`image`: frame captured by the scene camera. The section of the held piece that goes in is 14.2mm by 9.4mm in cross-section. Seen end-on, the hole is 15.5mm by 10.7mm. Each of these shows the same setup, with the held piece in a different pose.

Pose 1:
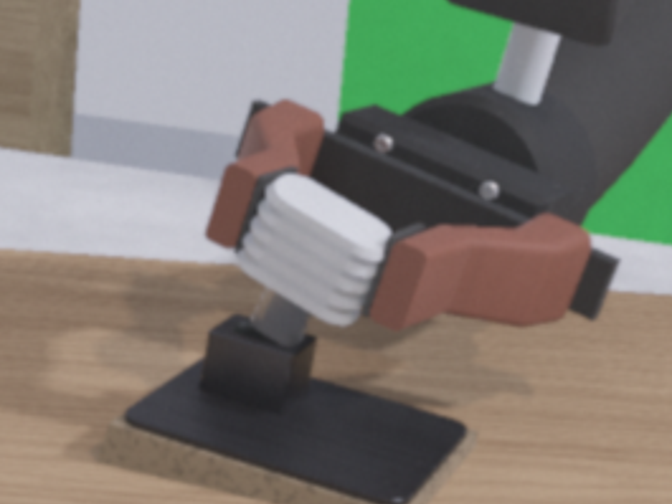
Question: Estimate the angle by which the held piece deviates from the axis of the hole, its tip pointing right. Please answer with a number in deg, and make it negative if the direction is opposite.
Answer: -13
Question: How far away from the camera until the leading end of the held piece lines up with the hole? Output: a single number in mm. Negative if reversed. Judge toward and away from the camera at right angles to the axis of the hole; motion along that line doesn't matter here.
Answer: 2.7

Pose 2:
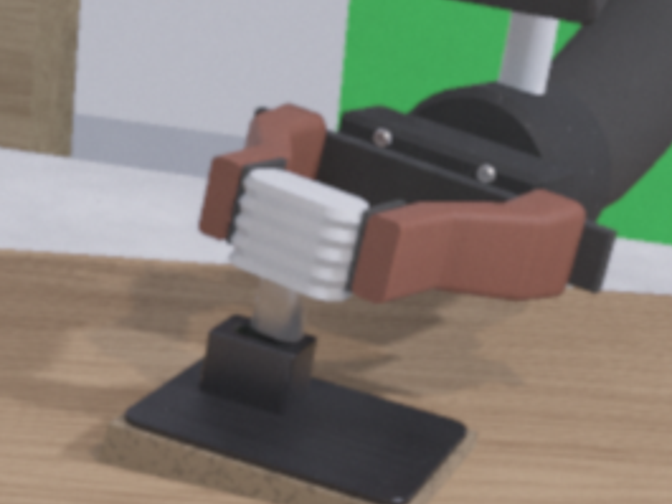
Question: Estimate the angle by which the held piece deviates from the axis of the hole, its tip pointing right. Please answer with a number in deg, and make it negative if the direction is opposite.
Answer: -3
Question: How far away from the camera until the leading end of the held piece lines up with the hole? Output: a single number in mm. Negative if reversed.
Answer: 0.9

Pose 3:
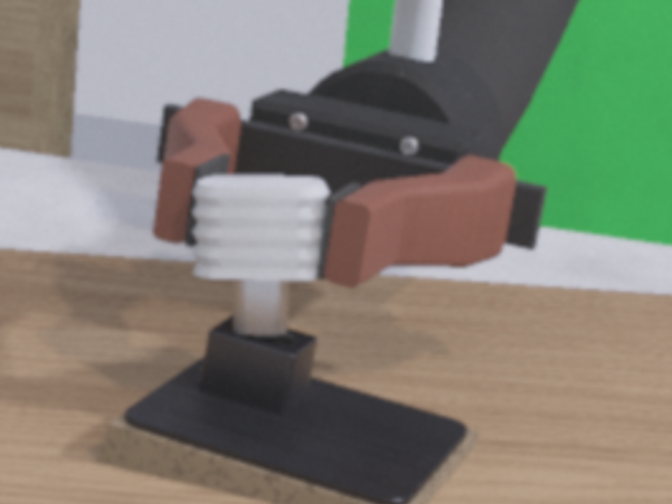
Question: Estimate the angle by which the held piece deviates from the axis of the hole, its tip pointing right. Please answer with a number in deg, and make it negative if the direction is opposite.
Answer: 10
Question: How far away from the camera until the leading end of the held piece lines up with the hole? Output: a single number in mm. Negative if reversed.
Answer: 2.3

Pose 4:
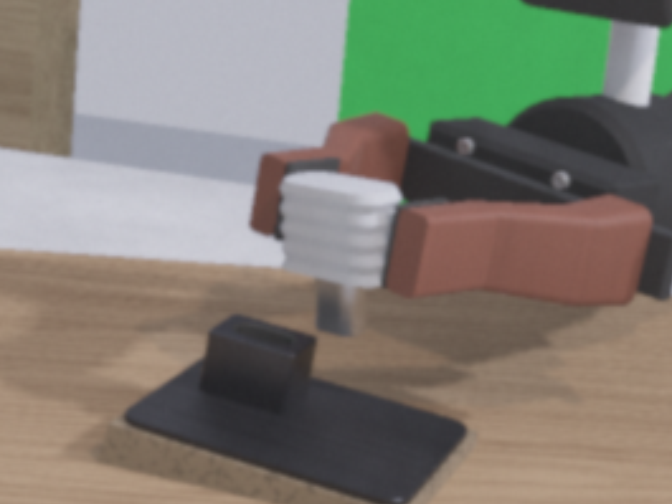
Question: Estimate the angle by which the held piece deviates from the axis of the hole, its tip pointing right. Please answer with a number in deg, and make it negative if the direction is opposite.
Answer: 11
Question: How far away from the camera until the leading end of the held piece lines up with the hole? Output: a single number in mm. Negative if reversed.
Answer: -3.9
